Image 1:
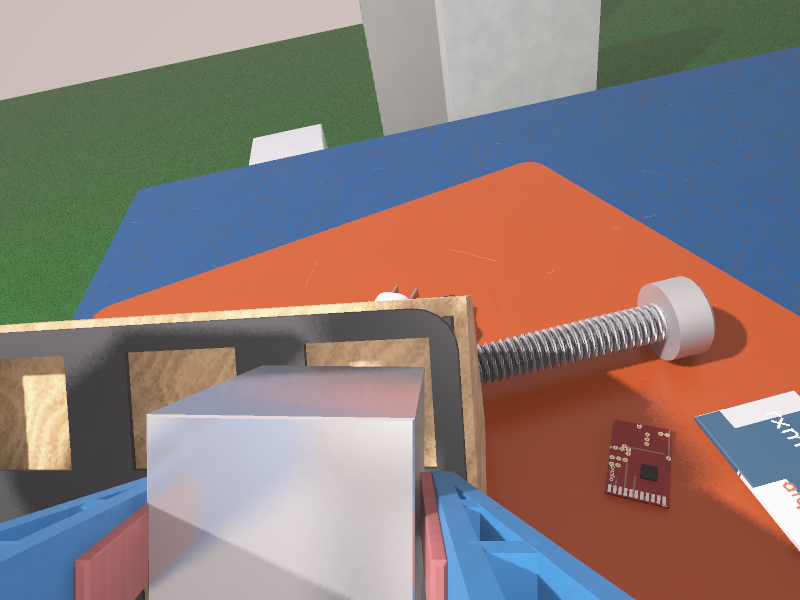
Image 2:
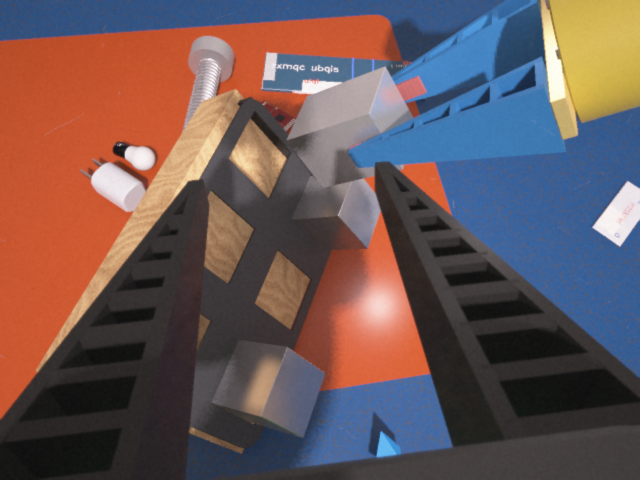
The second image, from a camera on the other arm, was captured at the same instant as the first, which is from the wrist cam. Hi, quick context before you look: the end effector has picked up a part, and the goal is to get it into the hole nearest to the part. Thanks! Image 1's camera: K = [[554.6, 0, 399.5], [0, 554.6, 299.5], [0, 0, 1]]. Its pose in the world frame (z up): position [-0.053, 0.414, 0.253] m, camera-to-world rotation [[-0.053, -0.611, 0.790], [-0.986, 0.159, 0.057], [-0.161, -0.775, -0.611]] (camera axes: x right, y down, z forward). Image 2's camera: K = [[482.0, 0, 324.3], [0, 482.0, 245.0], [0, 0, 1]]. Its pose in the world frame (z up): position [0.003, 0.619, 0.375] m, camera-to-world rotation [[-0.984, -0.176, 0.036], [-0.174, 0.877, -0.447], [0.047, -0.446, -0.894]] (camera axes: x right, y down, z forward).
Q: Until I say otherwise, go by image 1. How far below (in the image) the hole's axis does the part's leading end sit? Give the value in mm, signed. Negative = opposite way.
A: 1.4
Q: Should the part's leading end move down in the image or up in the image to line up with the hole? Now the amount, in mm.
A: up, 1.4 mm
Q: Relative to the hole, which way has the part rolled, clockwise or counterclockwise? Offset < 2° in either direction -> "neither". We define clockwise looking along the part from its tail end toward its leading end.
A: clockwise
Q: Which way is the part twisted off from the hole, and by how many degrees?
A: Clockwise, 4°
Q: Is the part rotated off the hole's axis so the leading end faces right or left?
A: left
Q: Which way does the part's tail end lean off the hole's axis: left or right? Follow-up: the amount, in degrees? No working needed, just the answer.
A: right, 6°
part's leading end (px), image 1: (342, 447)
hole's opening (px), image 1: (369, 404)
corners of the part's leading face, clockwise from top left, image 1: (262, 365), (424, 366), (424, 530), (263, 526)
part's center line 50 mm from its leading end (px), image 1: (283, 544)
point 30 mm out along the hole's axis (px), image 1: (341, 429)
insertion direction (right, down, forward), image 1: [0.18, -0.02, 0.98]
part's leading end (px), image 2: (314, 142)
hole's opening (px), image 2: (262, 155)
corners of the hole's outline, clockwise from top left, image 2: (254, 110), (291, 152), (269, 198), (228, 158)
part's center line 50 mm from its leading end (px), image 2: (390, 119)
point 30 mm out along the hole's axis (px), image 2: (297, 147)
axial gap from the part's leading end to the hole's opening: 41.2 mm
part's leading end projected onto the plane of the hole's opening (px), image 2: (265, 152)
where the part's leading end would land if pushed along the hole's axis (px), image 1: (380, 409)
